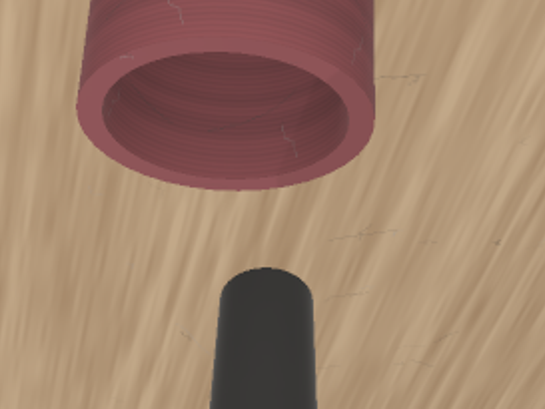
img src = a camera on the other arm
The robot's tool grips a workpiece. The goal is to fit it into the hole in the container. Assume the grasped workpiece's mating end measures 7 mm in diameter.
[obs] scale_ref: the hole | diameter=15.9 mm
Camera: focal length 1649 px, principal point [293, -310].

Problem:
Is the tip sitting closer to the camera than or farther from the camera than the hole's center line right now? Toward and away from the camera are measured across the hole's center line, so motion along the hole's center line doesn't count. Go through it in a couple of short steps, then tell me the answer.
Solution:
Tip at [266, 301], hole at [225, 119]
Gap along the axis ≈ 11.5 mm
Pushed straight in, it lands at [273, 128]
Its miss has a component of 7.3 px farther from the camera
Scale that way ≈ 7.94 px/mm
Offset = 7.3 / 7.94 = 0.9 mm
Final answer: farther

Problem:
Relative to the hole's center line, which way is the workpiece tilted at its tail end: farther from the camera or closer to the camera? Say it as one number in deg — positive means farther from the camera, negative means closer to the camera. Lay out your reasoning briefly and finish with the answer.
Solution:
If it were straight, the workpiece would be seen about 66° from end-on
It's seen about 47° from end-on
Its tail end leans 66 - 47 = 19° closer to the camera, so its tip points farther from the camera
Final answer: -19

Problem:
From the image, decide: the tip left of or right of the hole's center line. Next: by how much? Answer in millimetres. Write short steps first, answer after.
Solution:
Tip at [266, 301], hole at [225, 119]
Gap along the axis ≈ 11.5 mm
Pushed straight in, it lands at [273, 128]
Its miss has a component of 48.5 px right
Scale that way ≈ 15.58 px/mm
Offset = 48.5 / 15.58 = 3.1 mm
Final answer: 3.1 mm right
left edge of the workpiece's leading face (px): [219, 299]
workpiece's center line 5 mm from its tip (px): [264, 370]
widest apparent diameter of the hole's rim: 247 px
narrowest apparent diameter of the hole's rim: 126 px
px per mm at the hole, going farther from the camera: 8.0
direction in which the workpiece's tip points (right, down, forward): [0.01, -0.45, 0.89]
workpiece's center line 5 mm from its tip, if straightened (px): [262, 386]
